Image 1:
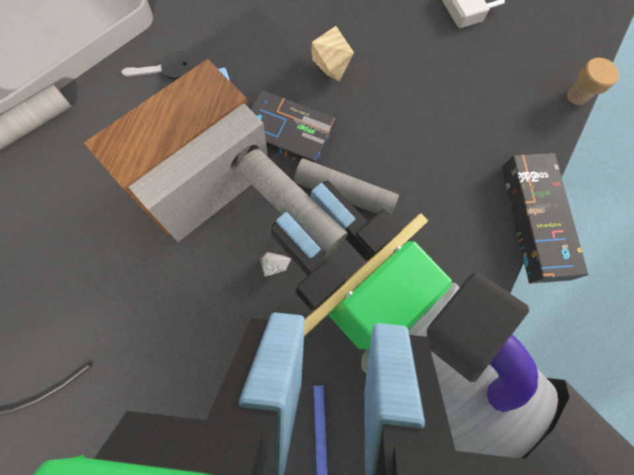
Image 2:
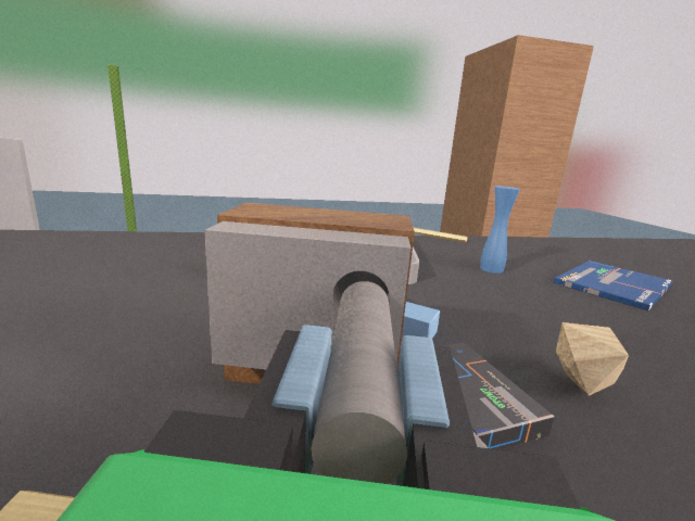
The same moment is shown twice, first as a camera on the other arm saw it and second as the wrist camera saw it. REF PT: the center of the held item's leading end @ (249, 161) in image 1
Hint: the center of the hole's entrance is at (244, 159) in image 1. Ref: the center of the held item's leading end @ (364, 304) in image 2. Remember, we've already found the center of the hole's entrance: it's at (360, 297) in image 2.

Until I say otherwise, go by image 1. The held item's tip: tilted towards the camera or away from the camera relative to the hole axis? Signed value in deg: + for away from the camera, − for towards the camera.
1
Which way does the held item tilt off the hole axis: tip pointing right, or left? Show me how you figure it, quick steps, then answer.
Tip at (249, 161)
50 mm back along its center line: (310, 219)
If it were straight, that would be at (308, 222)
The difference has a component of 3.5 px right
At about 1.81 px/mm, that's 3.5 / 1.81 = 1.9 mm
Its back end leans asin(1.9 / 50) = 2° that way, so its tip points left
Answer: Left
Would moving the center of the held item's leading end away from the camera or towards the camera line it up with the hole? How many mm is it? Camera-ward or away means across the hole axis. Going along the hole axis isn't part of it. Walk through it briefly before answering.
Image 1: tip at (249, 161), hole at (244, 159)
Image 2: tip at (364, 304), hole at (360, 297)
Let g be the gap along the axis, d the offset away from image 1's camera, and s the offset to the right in image 1
s ≈ 1.2 mm
In image 1 it looks 3.0 mm out along the axis: 0.91 g + 0.42 d = 3.0
In image 2 it looks 2.1 mm out along the axis: 0.4 g + 0.87 d - 0.28 s = 2.1
Solving: g = 2.5 mm, d = 1.6 mm
Answer: Towards, 1.6 mm
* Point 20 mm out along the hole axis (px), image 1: (267, 182)
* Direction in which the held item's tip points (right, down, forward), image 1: [-0.70, -0.68, 0.20]
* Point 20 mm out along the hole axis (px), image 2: (357, 322)
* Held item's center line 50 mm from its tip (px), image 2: (361, 386)
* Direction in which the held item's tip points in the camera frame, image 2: [0.06, -0.28, 0.96]
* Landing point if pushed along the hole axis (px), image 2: (364, 301)
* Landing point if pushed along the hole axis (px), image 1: (247, 158)
